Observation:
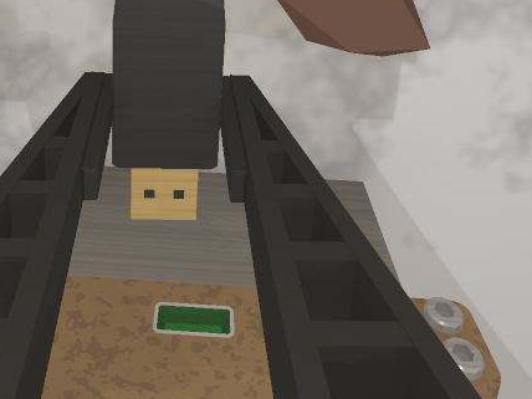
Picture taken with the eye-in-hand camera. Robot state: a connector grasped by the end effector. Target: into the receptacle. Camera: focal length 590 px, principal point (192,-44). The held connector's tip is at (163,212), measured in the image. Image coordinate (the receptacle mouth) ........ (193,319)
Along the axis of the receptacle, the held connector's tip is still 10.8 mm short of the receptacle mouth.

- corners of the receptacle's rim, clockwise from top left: (159,304), (229,309), (230,334), (156,329)
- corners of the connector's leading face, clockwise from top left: (132,203), (195,204), (196,221), (130,220)
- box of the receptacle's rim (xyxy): [156, 304, 230, 334]
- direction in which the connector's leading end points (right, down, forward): [-0.04, 0.96, 0.27]
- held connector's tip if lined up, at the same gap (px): (196,267)
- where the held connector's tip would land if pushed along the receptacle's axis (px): (162,259)

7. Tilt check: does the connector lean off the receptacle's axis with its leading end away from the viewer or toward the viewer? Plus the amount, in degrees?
0.0 degrees

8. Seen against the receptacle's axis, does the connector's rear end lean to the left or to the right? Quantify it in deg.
0.0 degrees

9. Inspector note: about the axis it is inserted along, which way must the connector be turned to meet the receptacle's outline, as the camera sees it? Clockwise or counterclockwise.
clockwise

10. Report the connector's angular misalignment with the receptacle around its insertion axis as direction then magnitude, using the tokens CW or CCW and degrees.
CCW 4.0

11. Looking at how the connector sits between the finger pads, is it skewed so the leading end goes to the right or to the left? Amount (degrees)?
0.0 degrees

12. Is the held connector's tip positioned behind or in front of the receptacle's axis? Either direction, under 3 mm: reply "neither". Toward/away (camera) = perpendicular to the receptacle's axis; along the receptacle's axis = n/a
behind

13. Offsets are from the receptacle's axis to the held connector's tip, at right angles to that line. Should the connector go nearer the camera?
Yes
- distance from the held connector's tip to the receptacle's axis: 14.3 mm
